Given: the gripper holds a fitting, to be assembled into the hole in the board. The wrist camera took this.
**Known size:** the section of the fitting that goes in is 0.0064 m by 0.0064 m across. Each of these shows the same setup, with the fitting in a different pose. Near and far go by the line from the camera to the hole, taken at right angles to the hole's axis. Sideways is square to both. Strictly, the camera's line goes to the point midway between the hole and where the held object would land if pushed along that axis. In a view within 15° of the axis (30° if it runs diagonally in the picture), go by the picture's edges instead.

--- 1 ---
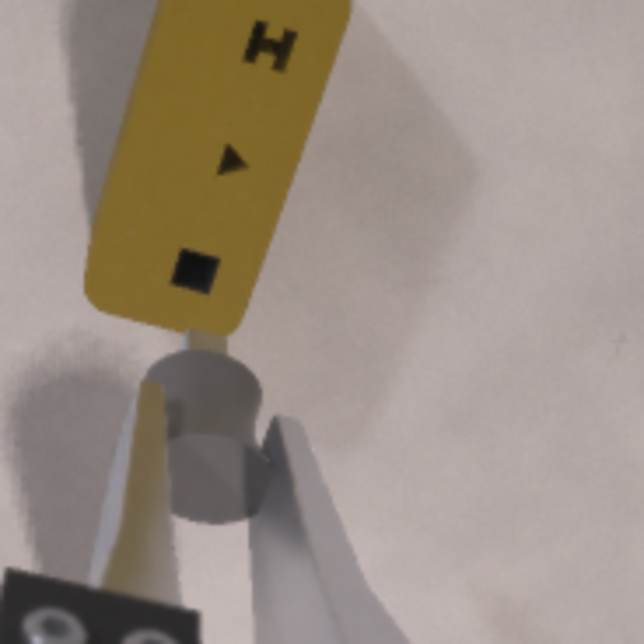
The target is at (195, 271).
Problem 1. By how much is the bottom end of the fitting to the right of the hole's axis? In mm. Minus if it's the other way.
0.0
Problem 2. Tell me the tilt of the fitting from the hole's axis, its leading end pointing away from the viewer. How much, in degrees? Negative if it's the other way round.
0
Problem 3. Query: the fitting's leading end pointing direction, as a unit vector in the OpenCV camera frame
[0.00, -0.50, 0.87]

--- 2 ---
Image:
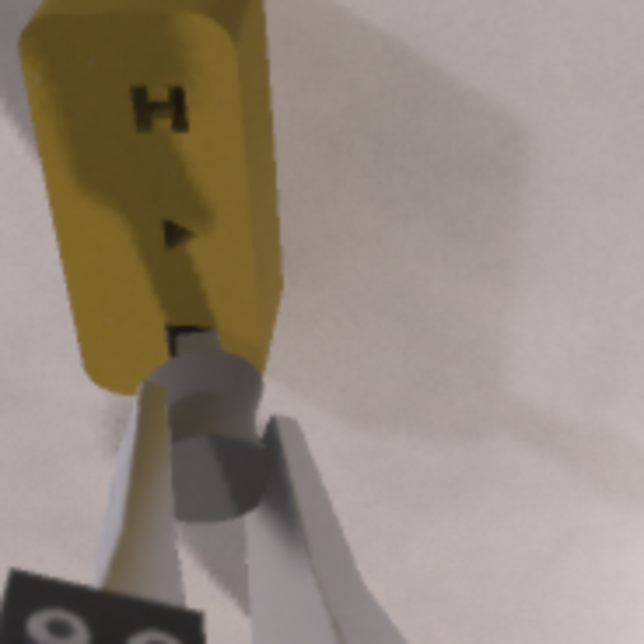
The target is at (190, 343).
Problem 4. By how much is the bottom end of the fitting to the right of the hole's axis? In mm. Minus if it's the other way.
1.8
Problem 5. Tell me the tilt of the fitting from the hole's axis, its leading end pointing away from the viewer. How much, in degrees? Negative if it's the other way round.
18
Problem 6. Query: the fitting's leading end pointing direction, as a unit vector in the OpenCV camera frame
[0.00, -0.50, 0.87]

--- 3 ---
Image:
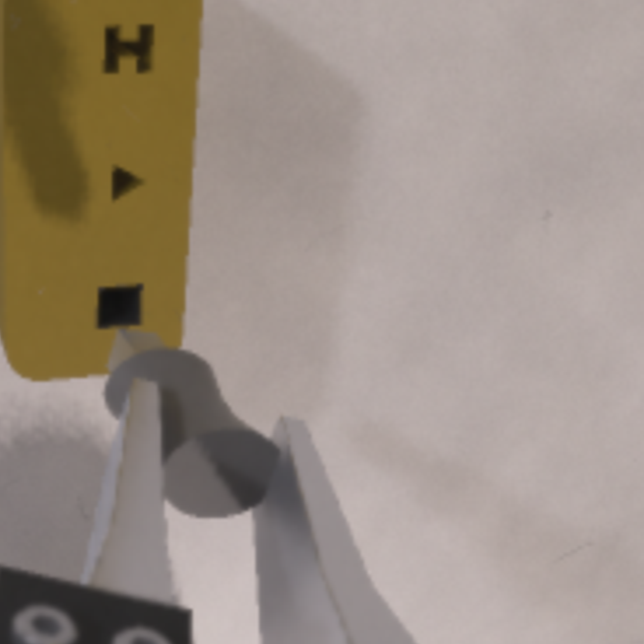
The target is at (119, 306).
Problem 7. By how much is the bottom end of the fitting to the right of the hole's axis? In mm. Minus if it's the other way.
-1.7
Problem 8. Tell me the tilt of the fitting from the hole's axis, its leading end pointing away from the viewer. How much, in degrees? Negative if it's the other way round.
-2
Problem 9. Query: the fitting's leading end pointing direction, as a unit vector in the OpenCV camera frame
[-0.35, -0.48, 0.81]

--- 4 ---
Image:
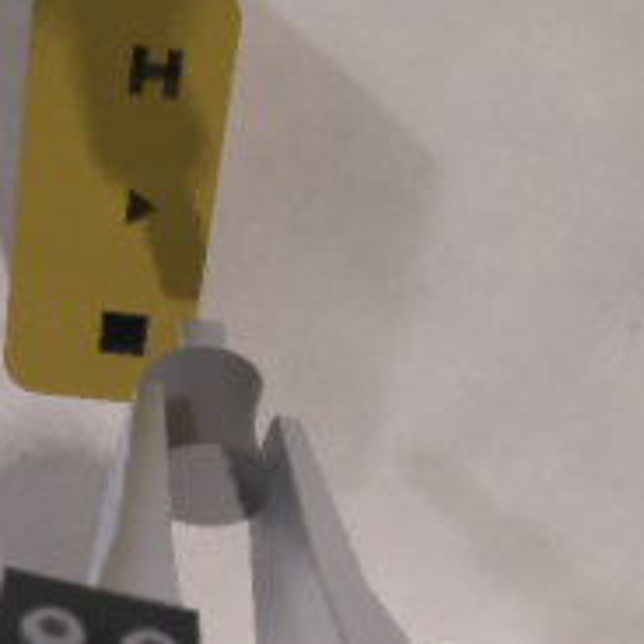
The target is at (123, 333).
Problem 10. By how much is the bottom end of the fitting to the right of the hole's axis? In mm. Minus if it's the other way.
11.9
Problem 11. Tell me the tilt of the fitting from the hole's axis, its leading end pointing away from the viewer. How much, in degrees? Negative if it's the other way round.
-5
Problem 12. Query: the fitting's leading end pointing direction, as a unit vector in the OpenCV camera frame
[0.00, -0.58, 0.82]

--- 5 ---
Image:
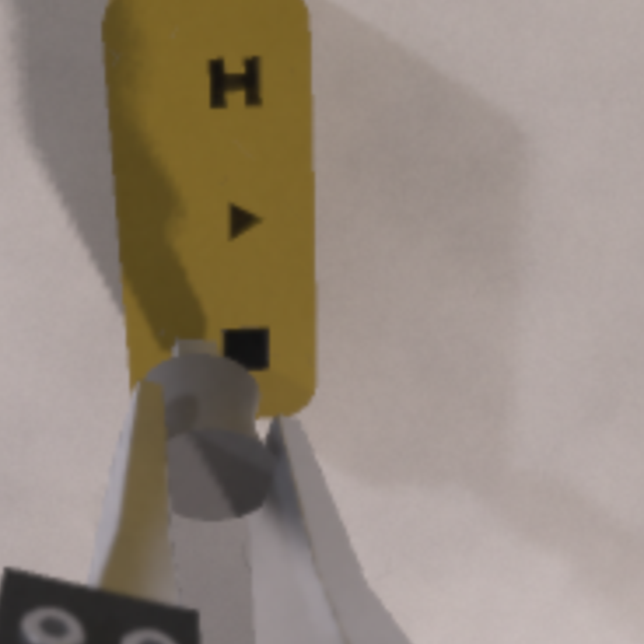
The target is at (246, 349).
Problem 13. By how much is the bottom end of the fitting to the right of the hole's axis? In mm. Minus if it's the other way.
-8.3
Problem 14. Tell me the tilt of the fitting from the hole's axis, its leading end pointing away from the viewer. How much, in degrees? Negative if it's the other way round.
0
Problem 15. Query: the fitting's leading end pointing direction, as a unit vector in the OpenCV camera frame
[-0.04, -0.45, 0.89]

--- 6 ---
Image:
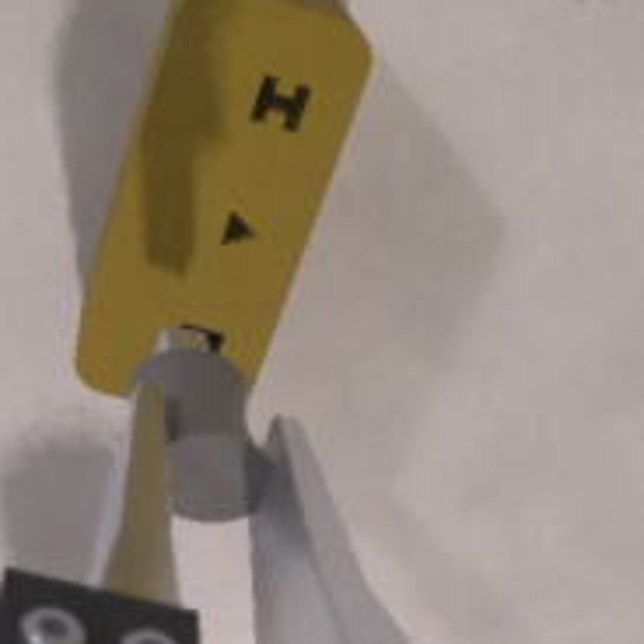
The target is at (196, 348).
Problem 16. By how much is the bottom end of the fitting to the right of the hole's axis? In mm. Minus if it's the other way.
-2.9
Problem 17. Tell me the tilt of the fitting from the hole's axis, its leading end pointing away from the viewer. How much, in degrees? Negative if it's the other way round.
-1
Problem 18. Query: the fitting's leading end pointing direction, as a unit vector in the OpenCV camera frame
[-0.10, -0.51, 0.85]

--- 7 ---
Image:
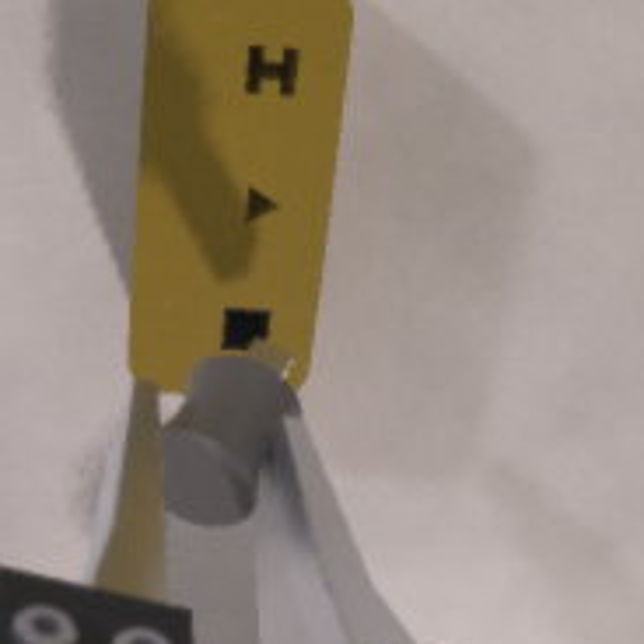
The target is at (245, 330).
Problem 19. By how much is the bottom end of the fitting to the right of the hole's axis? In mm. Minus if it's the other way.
2.9
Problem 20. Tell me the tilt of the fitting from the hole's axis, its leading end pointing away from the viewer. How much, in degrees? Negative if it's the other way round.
5
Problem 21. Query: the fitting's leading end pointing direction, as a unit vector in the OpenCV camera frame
[0.35, -0.44, 0.83]

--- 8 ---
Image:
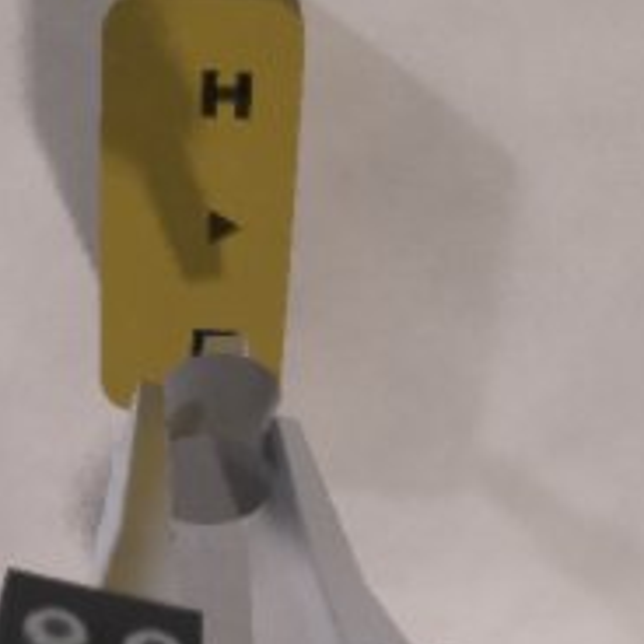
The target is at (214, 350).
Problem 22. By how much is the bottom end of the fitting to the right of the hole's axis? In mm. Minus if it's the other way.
2.2
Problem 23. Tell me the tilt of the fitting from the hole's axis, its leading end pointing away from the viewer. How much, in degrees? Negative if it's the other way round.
0
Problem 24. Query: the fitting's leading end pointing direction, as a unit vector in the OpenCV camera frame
[0.14, -0.49, 0.86]
